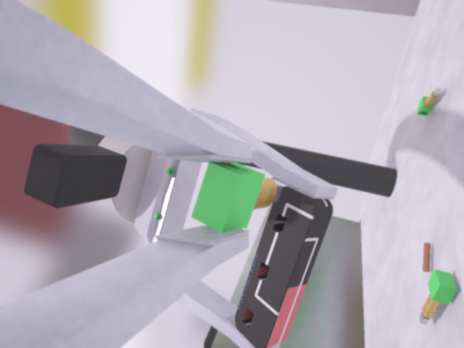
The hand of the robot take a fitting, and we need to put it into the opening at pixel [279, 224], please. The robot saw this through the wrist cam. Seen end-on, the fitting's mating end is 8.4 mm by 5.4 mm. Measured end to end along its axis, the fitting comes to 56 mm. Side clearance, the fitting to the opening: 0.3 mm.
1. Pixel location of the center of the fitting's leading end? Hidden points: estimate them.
(275, 192)
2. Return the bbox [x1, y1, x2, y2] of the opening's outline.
[272, 213, 286, 235]
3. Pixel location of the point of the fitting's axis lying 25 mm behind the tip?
(254, 193)
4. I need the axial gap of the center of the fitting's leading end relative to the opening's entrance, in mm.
5.9
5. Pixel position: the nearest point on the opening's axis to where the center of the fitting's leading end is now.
(271, 224)
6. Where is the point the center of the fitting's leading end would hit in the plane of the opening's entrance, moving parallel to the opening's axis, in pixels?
(283, 192)
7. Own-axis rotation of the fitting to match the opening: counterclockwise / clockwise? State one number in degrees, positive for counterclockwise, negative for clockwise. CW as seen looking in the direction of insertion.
0
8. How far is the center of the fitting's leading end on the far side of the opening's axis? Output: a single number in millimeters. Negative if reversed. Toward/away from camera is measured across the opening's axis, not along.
-1.9
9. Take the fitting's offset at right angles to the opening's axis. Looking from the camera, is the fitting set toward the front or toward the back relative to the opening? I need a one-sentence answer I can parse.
It is set toward the front.
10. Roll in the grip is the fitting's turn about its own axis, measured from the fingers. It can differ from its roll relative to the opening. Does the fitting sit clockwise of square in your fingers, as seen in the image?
Yes
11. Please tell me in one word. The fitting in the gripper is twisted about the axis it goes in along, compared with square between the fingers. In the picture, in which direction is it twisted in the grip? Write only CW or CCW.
CW
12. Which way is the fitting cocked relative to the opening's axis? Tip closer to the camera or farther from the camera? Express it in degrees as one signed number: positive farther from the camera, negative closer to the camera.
19
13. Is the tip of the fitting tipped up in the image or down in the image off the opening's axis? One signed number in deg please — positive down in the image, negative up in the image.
-5
